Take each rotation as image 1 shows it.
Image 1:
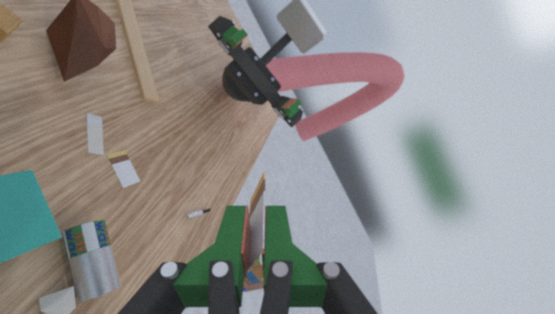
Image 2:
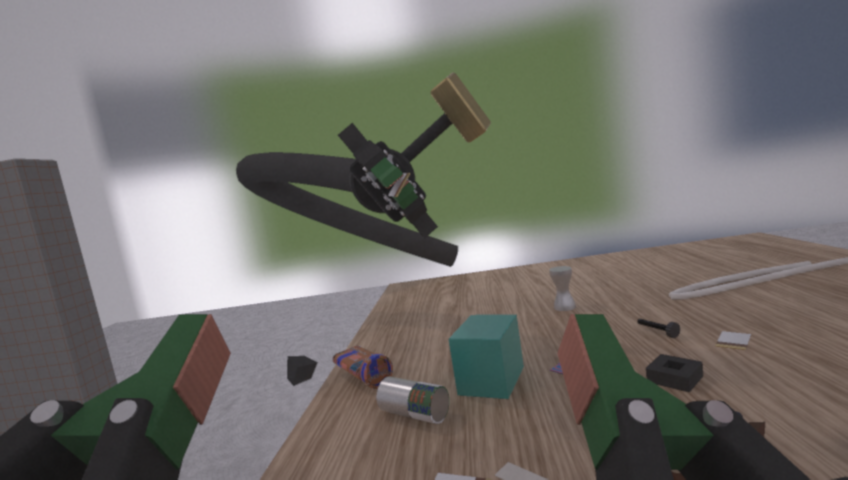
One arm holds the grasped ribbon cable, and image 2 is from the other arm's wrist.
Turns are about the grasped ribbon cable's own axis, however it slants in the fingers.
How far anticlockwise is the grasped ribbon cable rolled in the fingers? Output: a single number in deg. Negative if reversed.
-20
